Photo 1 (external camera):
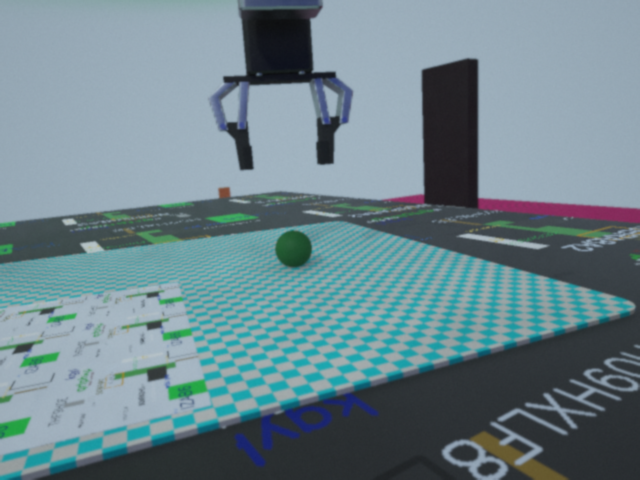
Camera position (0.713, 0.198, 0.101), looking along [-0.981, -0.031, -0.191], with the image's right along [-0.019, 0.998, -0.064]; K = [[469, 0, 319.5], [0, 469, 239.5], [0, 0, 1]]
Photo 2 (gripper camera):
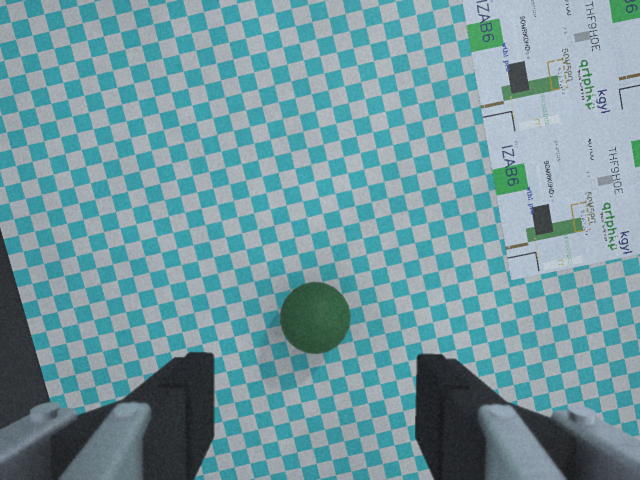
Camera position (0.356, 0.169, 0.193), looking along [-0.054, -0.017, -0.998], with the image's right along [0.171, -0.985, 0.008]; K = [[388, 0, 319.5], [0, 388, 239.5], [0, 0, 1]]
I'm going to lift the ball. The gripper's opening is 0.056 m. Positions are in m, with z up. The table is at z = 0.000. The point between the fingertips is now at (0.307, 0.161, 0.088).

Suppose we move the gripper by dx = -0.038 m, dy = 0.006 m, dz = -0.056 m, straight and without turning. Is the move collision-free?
Yes

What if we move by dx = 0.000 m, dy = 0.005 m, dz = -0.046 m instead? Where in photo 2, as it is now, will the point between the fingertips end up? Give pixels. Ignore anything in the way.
(302, 340)

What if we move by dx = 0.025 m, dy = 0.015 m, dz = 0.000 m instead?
(276, 301)

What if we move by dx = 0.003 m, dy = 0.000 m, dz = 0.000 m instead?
(316, 386)

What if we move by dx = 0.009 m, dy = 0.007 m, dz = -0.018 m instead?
(297, 341)
